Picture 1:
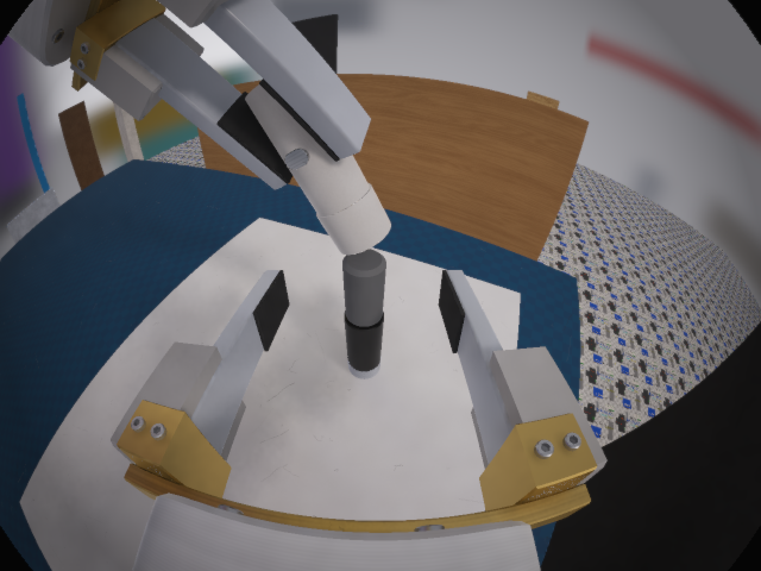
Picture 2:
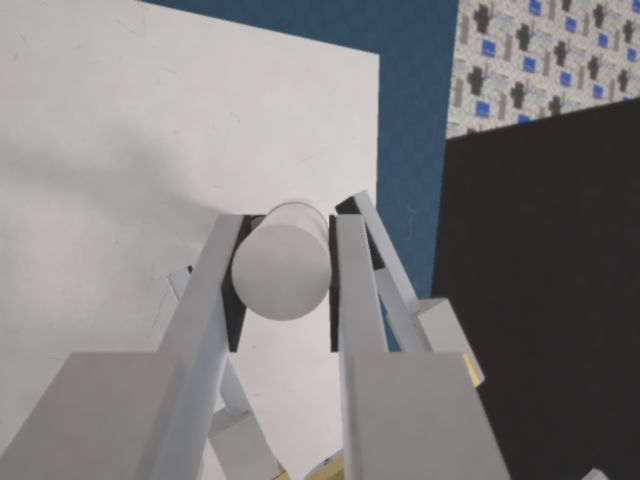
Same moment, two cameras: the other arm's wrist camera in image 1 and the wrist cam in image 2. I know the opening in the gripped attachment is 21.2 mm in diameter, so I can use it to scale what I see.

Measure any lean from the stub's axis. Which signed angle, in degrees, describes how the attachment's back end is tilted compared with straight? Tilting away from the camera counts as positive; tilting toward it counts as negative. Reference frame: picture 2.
-26.6°
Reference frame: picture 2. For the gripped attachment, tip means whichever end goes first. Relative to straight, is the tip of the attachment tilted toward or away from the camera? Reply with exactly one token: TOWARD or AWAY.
AWAY
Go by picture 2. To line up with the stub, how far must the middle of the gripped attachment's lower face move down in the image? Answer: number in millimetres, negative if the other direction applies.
5
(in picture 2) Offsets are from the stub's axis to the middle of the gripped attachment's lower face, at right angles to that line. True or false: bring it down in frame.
True
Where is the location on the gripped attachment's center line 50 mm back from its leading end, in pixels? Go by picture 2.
(288, 253)
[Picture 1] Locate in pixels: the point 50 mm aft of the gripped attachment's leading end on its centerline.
(304, 134)
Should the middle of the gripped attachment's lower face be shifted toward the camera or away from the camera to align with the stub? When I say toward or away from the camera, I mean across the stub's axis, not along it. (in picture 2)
Away
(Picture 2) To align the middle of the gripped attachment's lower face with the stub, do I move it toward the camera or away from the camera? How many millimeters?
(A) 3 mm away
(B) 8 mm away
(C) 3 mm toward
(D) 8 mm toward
A
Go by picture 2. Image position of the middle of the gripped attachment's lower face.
(297, 229)
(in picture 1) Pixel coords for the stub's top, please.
(364, 258)
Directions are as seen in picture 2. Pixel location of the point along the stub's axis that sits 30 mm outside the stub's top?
(327, 243)
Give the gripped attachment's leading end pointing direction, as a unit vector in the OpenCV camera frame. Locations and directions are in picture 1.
[0.42, 0.69, 0.58]
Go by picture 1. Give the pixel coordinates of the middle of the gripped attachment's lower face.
(364, 236)
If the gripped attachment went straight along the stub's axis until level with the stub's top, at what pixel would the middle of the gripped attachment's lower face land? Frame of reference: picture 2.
(288, 228)
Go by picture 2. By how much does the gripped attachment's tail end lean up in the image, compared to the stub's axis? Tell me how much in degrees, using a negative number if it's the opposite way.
-9.1
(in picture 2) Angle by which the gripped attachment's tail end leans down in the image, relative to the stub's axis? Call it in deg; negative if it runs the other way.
9.1
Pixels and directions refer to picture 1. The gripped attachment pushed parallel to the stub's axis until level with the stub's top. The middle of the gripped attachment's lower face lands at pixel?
(364, 251)
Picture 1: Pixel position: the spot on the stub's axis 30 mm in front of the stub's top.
(365, 197)
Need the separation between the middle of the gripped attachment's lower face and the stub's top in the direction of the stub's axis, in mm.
9 mm
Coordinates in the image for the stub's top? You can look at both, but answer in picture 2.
(293, 239)
